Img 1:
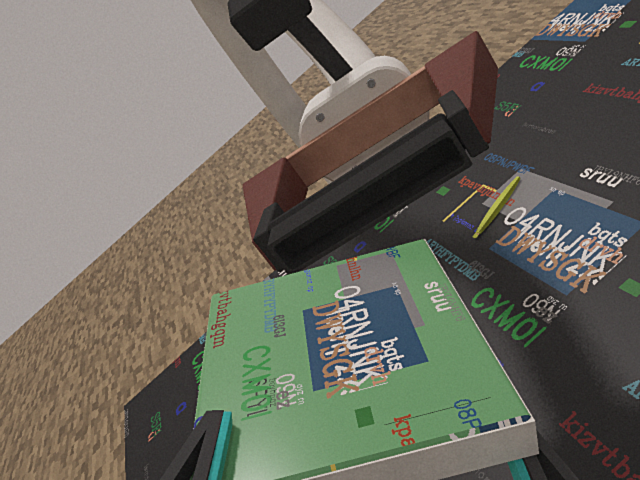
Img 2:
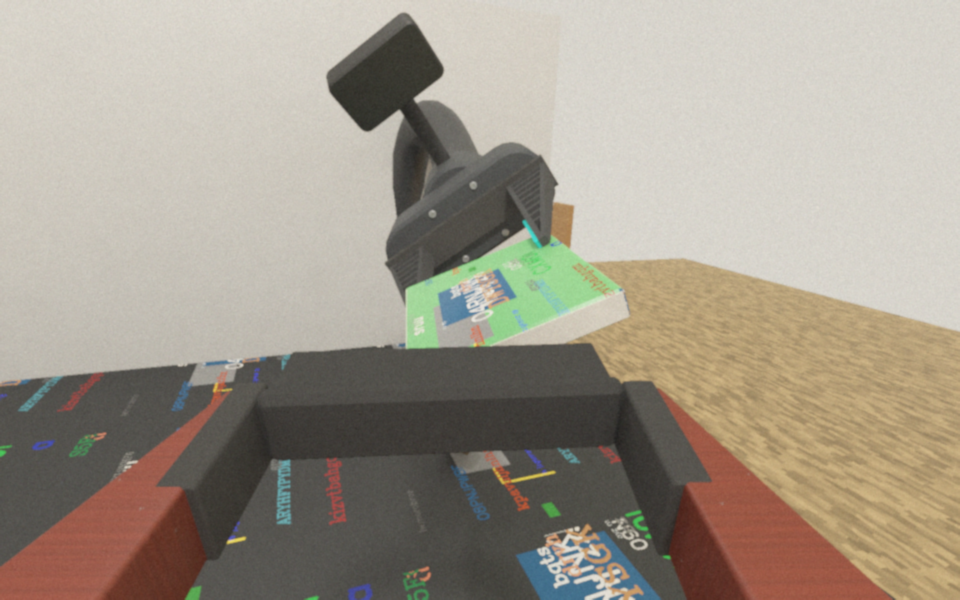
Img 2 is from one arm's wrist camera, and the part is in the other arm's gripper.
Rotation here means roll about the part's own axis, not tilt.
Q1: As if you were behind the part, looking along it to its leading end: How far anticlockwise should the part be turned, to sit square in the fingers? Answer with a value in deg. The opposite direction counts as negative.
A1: -14

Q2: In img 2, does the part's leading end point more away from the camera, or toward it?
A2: Toward

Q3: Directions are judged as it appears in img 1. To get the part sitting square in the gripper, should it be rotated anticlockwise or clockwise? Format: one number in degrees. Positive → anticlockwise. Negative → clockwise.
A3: -14

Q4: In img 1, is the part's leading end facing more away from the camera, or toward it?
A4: Away
